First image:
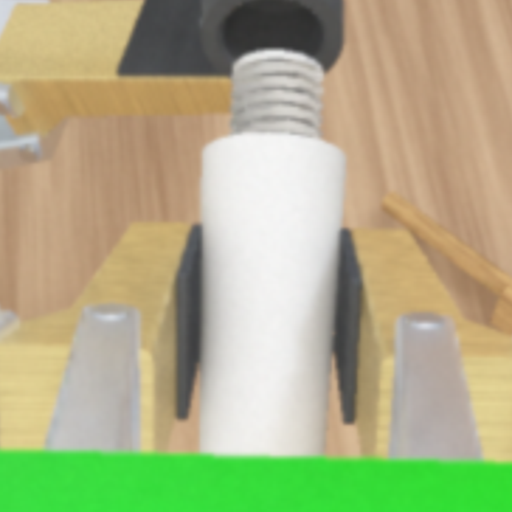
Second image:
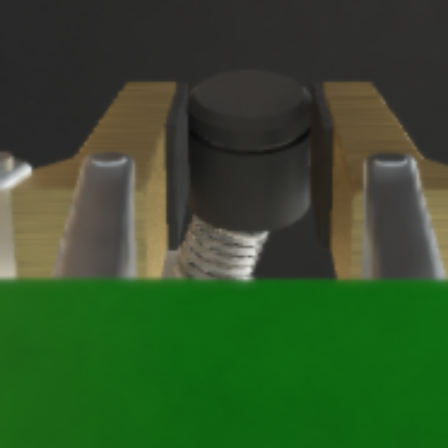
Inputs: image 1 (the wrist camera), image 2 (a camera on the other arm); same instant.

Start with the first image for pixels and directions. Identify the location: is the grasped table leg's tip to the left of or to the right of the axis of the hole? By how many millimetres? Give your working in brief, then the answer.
Tip at (278, 69), hole at (272, 39)
Gap along the axis ≈ 4.2 mm
Pushed straight in, it lands at (278, 51)
Its miss has a component of 6.3 px to the right
Scale that way ≈ 5.84 px/mm
Offset = 6.3 / 5.84 = 1.1 mm
=> 1.1 mm right
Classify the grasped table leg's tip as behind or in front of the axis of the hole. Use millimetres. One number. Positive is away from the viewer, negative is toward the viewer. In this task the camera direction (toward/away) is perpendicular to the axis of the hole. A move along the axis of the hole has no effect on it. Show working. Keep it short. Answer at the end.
The first image: tip at (278, 69), hole at (272, 39)
The second image: tip at (234, 215), hole at (249, 199)
Let g be the gap along the axis, d the offset away from the first image's camera, and s the offset to the right in the first image
s ≈ 1.1 mm
In the first image it looks 4.9 mm out along the axis: 0.69 g + 0.73 d = 4.9
In the second image it looks -3.0 mm across the axis (right is positive): -0.97 d - 0.25 s = -3.0
Solving: g = 4.1 mm, d = 2.8 mm
=> 2.8
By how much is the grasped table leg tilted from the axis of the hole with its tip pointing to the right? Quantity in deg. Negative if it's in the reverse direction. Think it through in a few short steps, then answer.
Tip at (278, 69)
50 mm back along its center line: (266, 359)
If it were straight, that would be at (271, 315)
The difference has a component of 3.7 px to the left
At about 6.55 px/mm, that's 3.7 / 6.55 = 0.6 mm
Its back end leans asin(0.6 / 50) = 1° that way, so its tip points to the right
=> 1
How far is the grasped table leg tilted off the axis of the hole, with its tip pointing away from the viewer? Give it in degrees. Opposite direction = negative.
-21
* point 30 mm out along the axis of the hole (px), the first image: (268, 175)
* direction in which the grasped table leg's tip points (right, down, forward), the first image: [0.03, -0.98, 0.22]
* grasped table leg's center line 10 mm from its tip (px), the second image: (218, 255)
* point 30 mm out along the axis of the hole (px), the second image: (248, 316)
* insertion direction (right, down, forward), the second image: [0.01, -0.89, -0.46]
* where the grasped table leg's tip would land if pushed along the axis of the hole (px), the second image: (234, 198)
